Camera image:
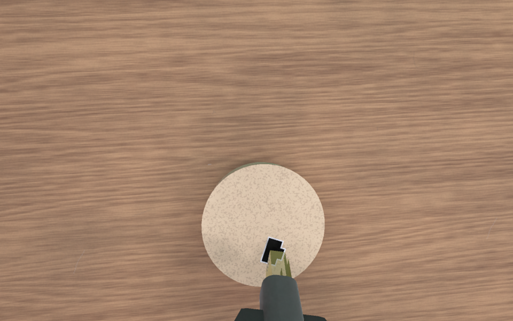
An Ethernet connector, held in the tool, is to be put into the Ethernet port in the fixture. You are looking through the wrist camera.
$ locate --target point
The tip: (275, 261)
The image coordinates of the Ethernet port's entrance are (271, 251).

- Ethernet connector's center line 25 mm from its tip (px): (280, 313)
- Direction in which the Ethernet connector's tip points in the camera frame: [0.00, -0.35, 0.94]
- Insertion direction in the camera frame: [-0.07, -0.04, 1.00]
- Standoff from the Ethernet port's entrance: 11.3 mm
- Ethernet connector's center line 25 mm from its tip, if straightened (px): (285, 293)
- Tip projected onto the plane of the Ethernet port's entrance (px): (271, 251)
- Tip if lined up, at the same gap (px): (275, 261)
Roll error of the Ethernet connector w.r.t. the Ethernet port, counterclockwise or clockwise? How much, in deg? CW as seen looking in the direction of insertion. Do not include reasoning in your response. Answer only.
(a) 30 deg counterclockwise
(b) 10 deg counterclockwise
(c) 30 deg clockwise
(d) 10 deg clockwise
b
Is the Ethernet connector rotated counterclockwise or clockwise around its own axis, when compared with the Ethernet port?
Counterclockwise
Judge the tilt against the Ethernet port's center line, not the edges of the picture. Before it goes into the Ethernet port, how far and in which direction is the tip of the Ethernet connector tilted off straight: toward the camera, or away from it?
16° toward the camera
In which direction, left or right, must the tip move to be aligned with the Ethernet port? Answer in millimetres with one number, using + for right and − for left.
0.0
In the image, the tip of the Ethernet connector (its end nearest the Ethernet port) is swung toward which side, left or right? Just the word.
right
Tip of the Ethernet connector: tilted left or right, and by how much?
Right by 9°
